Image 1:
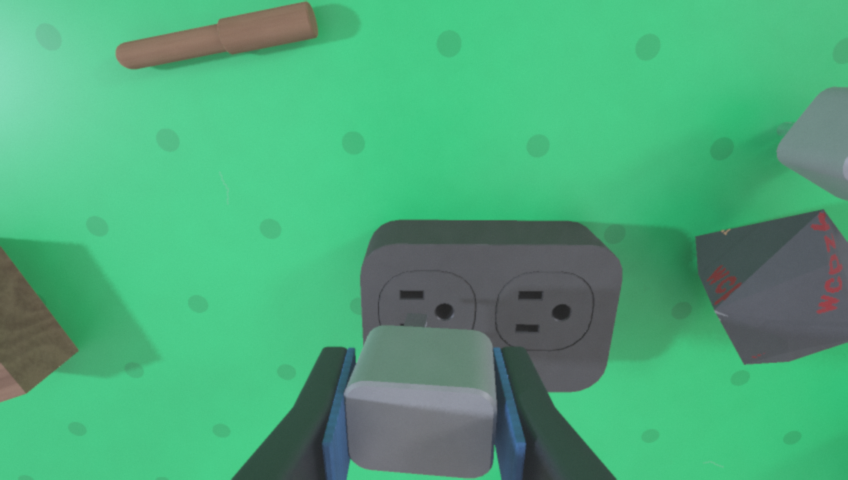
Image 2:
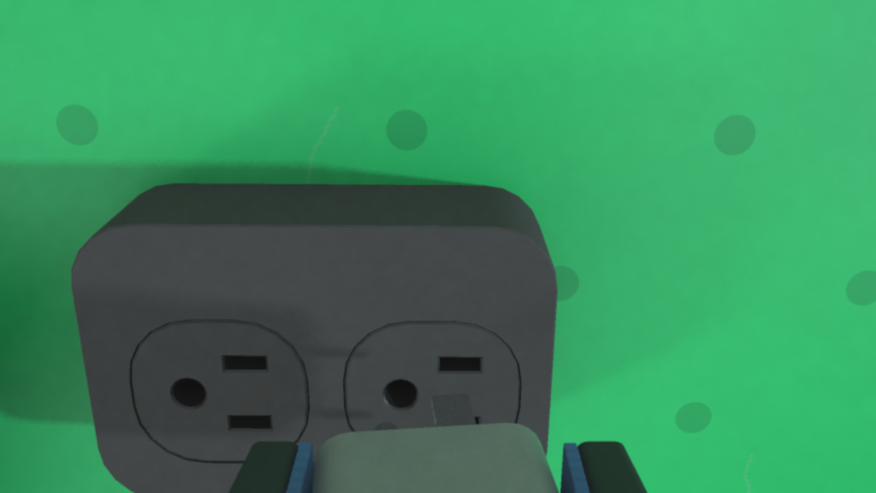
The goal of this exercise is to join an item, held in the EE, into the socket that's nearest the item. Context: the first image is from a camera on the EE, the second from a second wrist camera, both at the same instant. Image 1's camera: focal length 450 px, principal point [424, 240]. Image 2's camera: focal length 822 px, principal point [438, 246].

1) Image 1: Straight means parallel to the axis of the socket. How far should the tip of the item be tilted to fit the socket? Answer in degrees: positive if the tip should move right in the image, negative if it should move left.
-6°
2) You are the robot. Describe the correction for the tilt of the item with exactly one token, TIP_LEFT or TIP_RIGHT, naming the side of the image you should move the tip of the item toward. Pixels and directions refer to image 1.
TIP_LEFT
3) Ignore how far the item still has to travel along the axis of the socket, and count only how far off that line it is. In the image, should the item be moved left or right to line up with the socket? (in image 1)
Left
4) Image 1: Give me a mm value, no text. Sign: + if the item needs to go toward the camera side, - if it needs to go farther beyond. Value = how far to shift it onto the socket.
0.7
